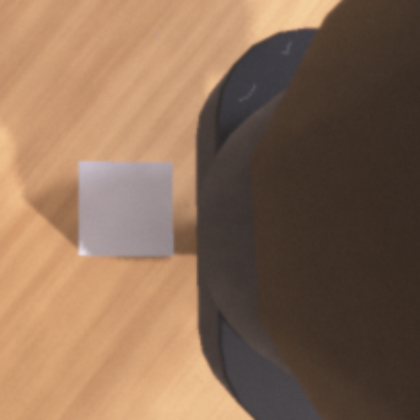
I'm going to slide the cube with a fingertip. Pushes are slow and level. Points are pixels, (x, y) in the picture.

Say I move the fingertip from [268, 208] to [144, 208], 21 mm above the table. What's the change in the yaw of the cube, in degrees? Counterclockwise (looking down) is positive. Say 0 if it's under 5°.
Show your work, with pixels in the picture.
In the picture, it goes mostly left.
The center of mass is at [123, 210].
The push's line passes through the center of mass.
Pushing left, through the center of mass, slides it with almost no turn.
Answer: 0
